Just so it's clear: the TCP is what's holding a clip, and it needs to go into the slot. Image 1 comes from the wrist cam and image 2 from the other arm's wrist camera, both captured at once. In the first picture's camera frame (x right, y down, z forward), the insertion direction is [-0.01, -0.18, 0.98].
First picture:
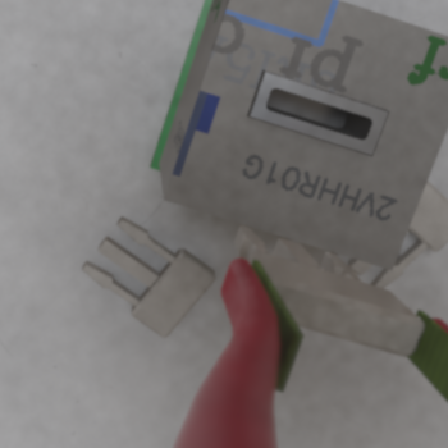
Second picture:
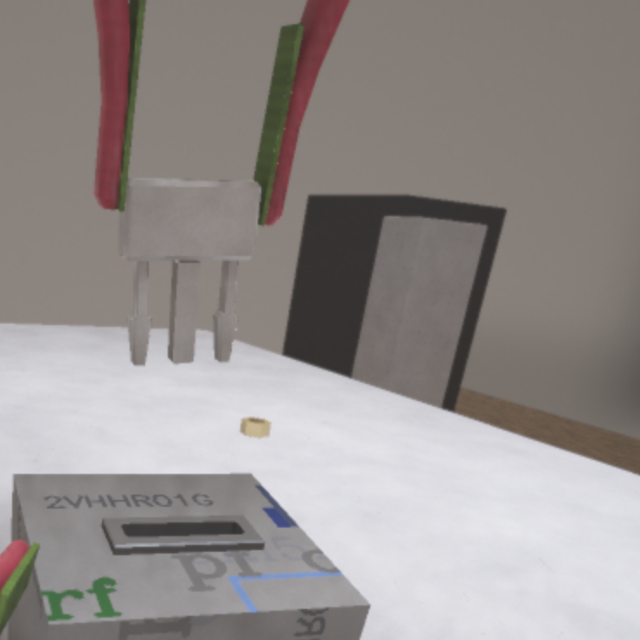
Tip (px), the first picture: (285, 248)
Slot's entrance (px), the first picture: (319, 114)
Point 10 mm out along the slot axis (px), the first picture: (329, 119)
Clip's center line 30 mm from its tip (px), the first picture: (331, 303)
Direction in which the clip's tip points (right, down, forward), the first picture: [-0.09, -0.21, 0.97]
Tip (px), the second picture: (180, 361)
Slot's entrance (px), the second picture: (183, 529)
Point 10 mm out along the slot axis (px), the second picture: (190, 485)
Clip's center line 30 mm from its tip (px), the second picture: (189, 216)
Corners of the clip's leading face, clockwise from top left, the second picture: (130, 360), (223, 357), (229, 362), (134, 366)
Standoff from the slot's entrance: 27 mm
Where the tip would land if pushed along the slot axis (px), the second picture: (164, 472)
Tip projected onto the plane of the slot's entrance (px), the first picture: (264, 216)

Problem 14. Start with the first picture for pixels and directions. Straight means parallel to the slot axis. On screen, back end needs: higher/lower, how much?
Higher, 2°

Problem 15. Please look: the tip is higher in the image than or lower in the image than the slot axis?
Lower

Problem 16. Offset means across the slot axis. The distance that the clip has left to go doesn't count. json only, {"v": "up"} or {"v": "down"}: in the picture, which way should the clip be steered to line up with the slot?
{"v": "up"}

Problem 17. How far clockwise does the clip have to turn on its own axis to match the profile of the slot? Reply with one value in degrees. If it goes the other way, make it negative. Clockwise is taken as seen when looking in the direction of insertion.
-1

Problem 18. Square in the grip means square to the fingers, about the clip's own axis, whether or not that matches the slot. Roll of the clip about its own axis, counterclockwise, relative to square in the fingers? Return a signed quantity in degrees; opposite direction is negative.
-1

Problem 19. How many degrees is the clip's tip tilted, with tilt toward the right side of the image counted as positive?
-4°

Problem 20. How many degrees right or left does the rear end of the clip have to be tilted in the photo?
4° left.
